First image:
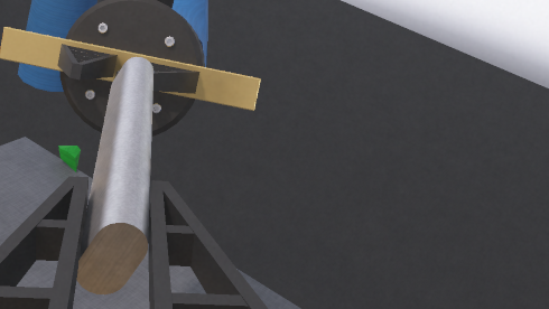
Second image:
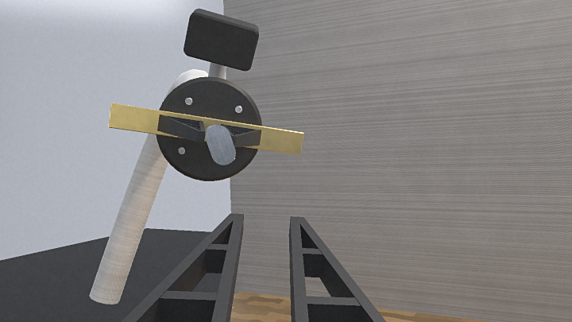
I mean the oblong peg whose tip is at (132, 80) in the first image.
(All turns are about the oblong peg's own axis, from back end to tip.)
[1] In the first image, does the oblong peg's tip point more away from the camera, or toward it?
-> away
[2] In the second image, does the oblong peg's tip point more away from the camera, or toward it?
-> toward
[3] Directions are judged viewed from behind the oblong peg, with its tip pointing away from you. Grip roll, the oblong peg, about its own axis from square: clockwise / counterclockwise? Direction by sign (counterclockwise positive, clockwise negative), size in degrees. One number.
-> -27
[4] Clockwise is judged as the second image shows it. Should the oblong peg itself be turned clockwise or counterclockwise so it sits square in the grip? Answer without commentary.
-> clockwise
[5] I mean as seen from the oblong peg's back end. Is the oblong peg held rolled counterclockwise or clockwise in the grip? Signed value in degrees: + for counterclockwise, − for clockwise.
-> -27
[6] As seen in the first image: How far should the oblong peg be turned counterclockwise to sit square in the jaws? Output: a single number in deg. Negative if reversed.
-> 27
